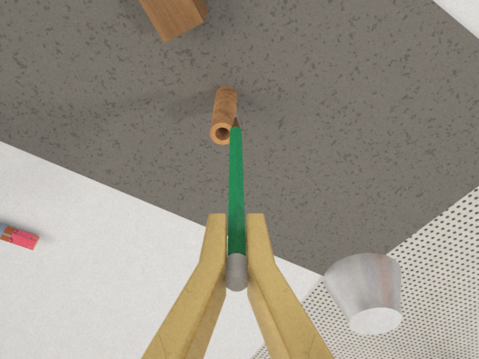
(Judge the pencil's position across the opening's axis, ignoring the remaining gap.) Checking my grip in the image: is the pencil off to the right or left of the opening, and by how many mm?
Right, 7 mm
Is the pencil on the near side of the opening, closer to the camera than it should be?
Yes
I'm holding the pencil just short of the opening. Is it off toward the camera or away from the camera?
It's off toward the camera.
